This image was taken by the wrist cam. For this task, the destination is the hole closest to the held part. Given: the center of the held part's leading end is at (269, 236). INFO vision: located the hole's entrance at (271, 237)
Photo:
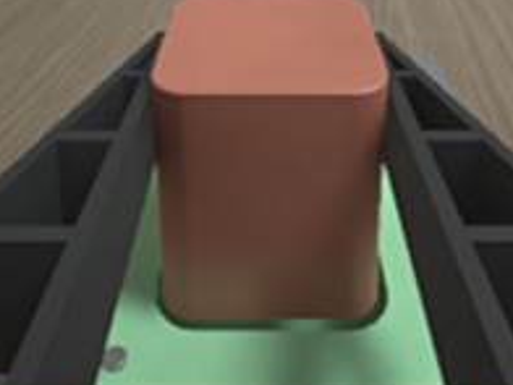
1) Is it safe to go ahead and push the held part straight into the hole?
Yes. It's lined up and straight, so guide it straight in.
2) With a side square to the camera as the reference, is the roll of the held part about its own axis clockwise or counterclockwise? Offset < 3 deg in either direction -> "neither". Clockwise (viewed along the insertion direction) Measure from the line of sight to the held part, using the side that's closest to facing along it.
neither
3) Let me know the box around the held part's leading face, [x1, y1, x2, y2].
[157, 172, 382, 321]
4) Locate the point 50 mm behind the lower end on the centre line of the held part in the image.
(269, 56)
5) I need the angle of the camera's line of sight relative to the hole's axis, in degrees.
47.8 deg
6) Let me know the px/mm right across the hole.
4.0
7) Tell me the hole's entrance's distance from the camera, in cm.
18.4 cm
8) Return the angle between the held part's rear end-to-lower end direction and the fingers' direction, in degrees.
86.9 deg
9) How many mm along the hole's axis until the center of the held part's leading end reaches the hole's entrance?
0.2 mm
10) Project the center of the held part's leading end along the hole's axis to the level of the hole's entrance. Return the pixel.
(269, 237)
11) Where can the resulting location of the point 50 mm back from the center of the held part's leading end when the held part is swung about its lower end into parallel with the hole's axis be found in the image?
(269, 55)
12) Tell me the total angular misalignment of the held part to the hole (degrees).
0.1 deg
